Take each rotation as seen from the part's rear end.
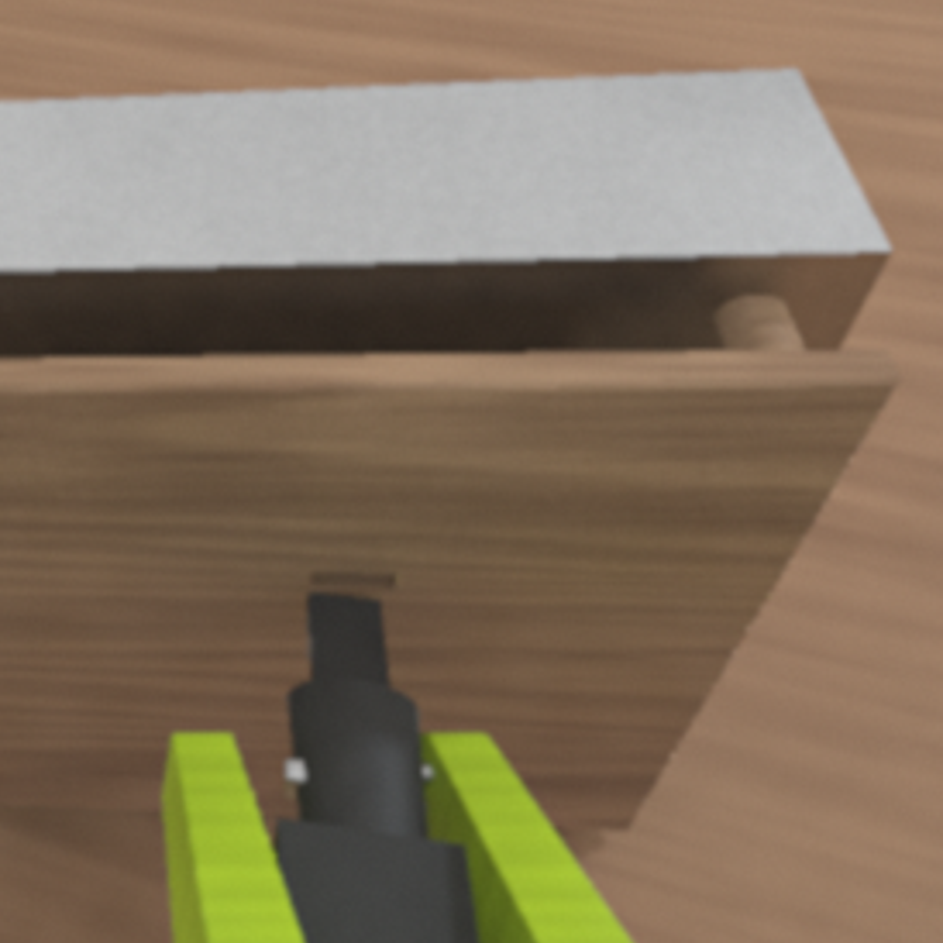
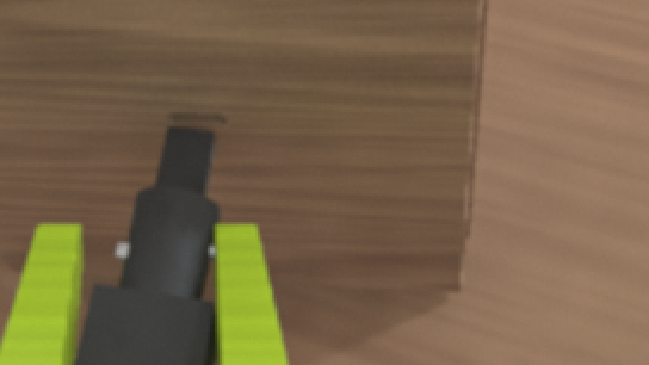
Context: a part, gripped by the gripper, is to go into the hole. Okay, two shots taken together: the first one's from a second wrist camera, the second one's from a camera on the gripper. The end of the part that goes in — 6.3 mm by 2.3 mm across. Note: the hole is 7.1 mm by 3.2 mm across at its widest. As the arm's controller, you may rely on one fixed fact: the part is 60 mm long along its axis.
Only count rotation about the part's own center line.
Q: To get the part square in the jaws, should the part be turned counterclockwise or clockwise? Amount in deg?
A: clockwise, 6°

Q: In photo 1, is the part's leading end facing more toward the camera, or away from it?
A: away
